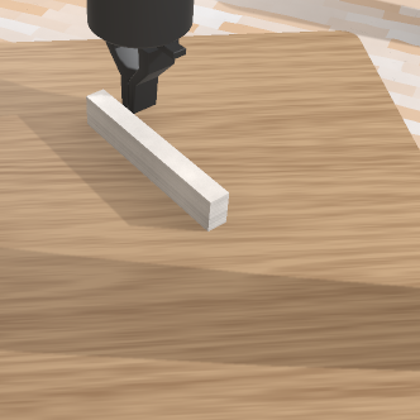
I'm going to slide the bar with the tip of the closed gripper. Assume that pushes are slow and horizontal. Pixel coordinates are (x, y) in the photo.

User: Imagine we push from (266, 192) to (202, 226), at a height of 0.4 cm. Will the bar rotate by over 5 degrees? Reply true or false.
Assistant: true

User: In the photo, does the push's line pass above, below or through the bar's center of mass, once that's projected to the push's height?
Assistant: Below it

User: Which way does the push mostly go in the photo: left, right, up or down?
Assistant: left
